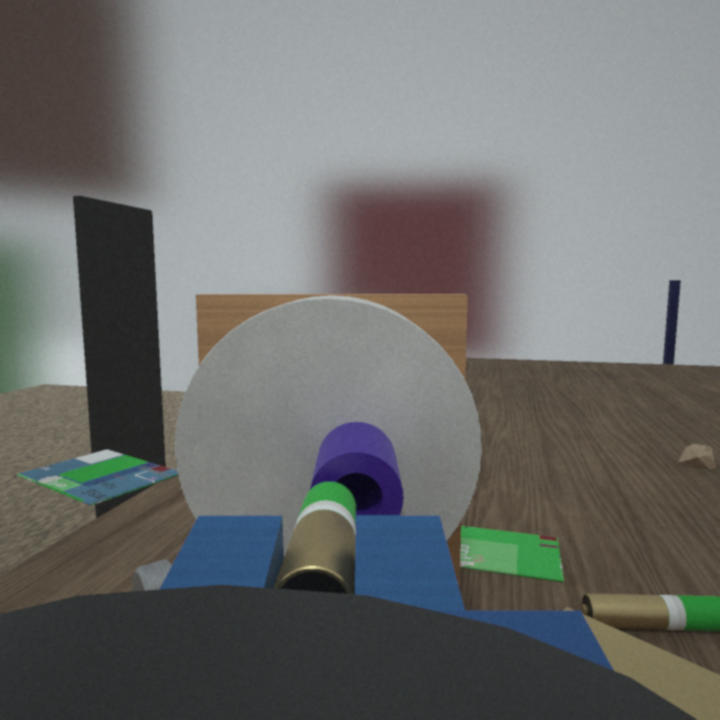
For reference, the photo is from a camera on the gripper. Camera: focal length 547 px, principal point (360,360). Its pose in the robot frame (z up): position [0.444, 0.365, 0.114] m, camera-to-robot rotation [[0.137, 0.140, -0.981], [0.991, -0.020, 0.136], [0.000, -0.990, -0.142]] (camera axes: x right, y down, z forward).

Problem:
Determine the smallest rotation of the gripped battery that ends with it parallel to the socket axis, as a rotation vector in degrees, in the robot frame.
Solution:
[1, 7, 0]
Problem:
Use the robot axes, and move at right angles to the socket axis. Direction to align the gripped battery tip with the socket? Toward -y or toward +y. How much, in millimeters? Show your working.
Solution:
Move to the right ≈ 5.4 mm, along [0.13, 0.99, -0.07]
Move away from the viewer ≈ -0.6 mm, along [-0.01, -0.07, -1.00]
y: 5.4 × 0.99 + -0.6 × -0.07 = 5.4 mm
Answer: 5.4 mm +y
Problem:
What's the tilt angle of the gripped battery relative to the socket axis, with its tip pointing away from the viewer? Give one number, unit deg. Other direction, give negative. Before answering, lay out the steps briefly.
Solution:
If it were straight, the gripped battery would be seen about 23° from end-on
It's seen about 16° from end-on
Its tail end leans 23 - 16 = 7° toward the viewer, so its tip points away from the viewer
Answer: 7
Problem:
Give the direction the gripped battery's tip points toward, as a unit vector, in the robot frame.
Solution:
[-0.98, 0.13, -0.13]
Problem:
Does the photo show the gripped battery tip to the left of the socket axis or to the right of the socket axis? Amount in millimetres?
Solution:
5.4 mm left
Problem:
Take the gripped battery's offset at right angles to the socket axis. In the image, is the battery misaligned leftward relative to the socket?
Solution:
Yes
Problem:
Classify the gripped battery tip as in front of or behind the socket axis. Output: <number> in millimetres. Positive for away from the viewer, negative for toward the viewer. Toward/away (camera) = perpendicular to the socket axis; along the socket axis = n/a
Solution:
0.6
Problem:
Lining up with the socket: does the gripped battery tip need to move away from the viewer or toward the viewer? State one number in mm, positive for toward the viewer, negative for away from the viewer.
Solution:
0.6
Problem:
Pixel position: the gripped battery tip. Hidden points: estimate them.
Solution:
(329,507)
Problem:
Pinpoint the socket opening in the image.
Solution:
(356,498)
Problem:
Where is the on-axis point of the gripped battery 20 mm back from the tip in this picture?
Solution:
(323,541)
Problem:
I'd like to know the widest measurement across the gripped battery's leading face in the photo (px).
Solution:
50
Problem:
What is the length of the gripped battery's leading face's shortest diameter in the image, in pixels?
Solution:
50
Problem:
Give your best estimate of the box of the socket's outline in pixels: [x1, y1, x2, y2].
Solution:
[330, 472, 382, 522]
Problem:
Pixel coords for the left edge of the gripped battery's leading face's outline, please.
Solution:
(304,505)
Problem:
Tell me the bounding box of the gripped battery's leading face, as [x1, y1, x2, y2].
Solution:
[304, 482, 354, 532]
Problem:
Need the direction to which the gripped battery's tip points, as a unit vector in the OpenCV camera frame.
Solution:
[-0.01, -0.01, 1.00]
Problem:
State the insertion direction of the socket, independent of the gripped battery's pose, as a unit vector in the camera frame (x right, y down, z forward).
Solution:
[0.00, -0.14, 0.99]
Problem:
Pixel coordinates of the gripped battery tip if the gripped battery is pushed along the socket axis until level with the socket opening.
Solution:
(330,499)
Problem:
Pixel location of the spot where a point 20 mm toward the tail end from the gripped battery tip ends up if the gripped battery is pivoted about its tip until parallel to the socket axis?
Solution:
(323,557)
